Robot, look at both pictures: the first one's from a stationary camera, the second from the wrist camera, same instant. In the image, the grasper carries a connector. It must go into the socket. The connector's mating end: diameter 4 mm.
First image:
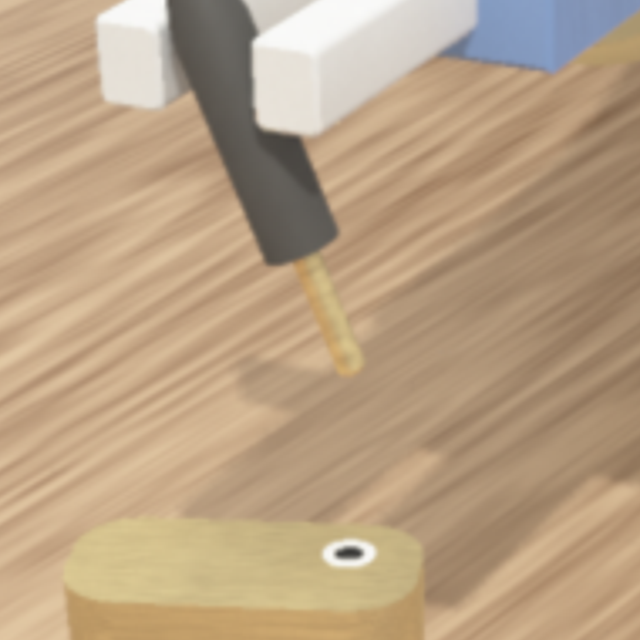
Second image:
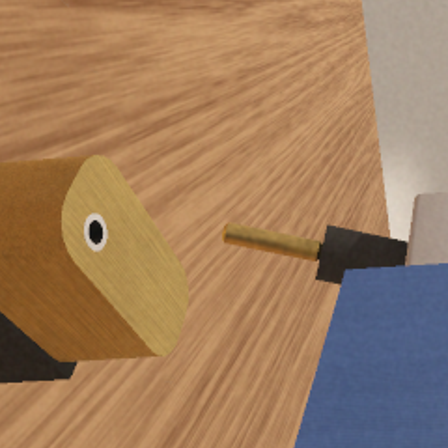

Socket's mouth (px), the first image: (349, 553)
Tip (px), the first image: (353, 371)
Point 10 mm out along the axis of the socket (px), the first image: (346, 489)
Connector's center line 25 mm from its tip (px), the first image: (281, 198)
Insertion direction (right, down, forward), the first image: [0.05, 0.79, 0.61]
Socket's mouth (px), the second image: (95, 232)
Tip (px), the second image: (223, 232)
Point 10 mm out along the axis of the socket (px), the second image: (146, 228)
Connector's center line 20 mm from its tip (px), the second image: (331, 254)
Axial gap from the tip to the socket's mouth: 26.0 mm
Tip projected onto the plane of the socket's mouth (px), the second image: (87, 241)
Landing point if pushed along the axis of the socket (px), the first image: (359, 543)

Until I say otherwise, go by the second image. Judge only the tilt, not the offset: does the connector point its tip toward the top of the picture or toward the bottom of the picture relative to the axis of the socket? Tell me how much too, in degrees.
16° up

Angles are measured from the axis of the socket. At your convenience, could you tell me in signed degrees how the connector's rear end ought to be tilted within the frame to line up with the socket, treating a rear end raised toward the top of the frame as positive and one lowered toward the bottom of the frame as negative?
+16°

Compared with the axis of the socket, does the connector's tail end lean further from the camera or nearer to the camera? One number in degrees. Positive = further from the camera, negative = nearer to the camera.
13

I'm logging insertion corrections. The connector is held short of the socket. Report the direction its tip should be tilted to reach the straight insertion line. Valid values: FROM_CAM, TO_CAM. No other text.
FROM_CAM

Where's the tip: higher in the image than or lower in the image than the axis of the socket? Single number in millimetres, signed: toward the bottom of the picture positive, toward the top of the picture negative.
1.6

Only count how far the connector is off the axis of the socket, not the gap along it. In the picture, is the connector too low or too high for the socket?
It's too low in the picture.

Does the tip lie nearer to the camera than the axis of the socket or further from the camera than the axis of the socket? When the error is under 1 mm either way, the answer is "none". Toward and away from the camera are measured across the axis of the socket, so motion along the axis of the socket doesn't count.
Nearer

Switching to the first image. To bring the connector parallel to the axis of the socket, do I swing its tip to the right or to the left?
Left

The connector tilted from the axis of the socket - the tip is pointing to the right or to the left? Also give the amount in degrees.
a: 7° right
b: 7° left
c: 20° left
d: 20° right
d
